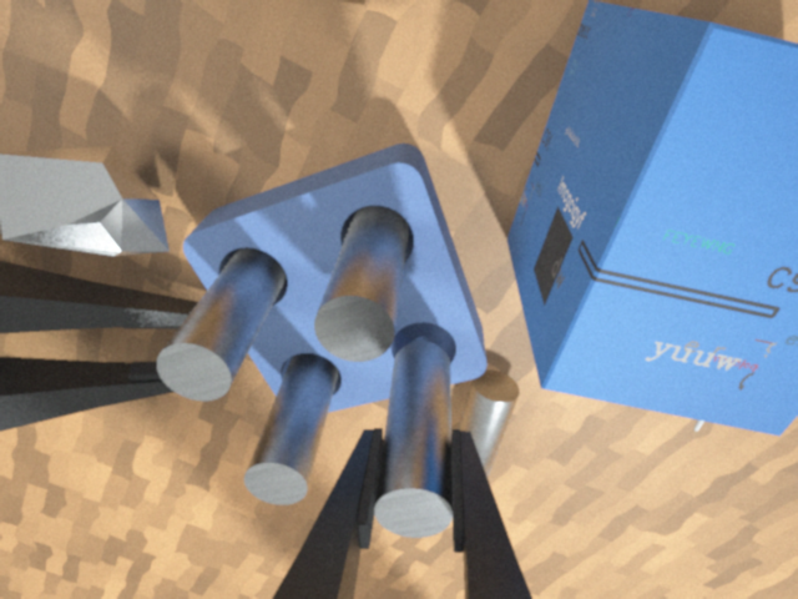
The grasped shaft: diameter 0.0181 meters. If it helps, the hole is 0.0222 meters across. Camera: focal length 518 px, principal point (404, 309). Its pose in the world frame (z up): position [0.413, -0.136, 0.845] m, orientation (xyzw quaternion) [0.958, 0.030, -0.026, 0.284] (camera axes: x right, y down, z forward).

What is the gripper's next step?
Move the grasped shaft 1.9 mm to the far side. Then push it straight in.
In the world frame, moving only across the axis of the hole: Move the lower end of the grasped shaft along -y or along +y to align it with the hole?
-y
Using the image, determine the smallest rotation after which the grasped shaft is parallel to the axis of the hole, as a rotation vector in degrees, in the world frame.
[0, 0, 0]
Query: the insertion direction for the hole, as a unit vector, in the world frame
[0.00, 0.00, -1.00]
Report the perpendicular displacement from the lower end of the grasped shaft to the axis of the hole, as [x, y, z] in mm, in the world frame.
[0.2, -1.9, 0.0]
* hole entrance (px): (423, 349)
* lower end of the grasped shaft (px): (423, 344)
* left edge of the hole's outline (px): (391, 347)
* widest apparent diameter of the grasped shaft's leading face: 21 px
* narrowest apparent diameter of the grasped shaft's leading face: 17 px
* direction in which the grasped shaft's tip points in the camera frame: [0.07, -0.54, 0.84]
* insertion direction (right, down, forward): [0.07, -0.54, 0.84]
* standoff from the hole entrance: 0.2 mm
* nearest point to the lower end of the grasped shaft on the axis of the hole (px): (423, 349)
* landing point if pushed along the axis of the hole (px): (423, 344)
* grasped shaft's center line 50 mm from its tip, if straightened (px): (416, 462)
